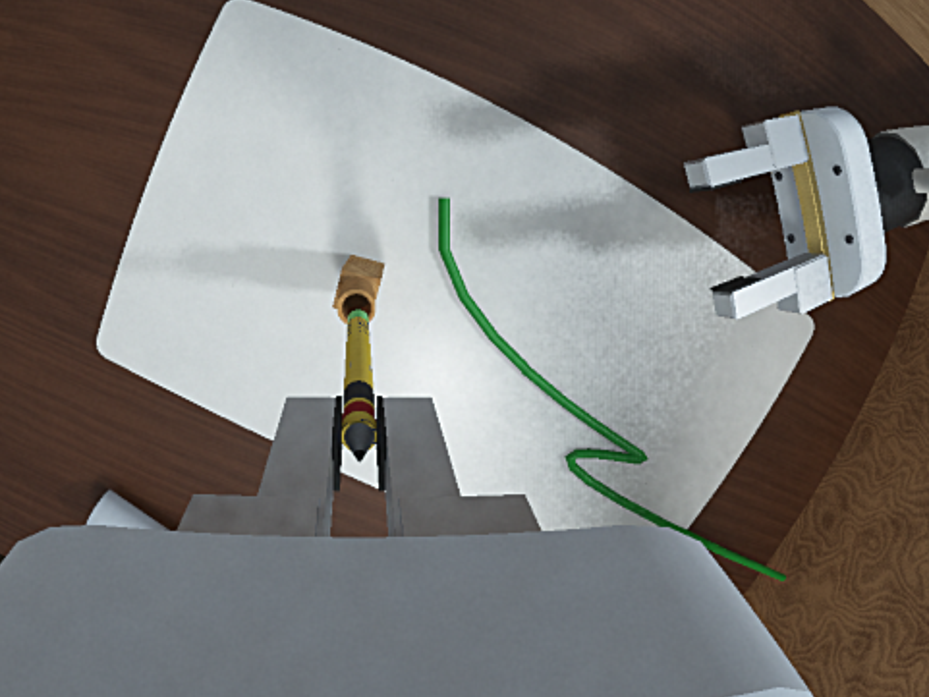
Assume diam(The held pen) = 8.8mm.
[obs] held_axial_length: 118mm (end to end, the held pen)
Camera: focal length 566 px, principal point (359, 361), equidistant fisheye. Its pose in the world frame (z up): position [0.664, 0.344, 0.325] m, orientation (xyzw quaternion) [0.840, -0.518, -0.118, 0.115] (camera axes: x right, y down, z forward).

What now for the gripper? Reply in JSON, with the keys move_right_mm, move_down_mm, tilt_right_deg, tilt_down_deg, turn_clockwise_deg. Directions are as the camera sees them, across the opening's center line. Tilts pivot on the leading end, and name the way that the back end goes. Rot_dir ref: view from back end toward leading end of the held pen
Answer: {"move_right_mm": -0.7, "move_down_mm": -1.4, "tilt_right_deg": 0, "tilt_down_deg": 0, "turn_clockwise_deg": 0}
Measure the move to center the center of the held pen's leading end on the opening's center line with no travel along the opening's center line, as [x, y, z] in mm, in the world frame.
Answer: [1.0, 1.3, 0.1]
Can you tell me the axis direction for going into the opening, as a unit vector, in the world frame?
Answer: [-0.02, 0.08, -1.00]
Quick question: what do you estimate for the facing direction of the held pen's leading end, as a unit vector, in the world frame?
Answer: [-0.02, 0.08, -1.00]
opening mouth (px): (356, 308)
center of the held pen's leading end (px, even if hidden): (357, 319)
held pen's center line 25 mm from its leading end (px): (358, 337)
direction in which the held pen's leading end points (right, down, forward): [-0.01, -0.34, 0.94]
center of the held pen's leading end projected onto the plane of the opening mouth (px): (357, 311)
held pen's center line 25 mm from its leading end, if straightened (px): (357, 337)
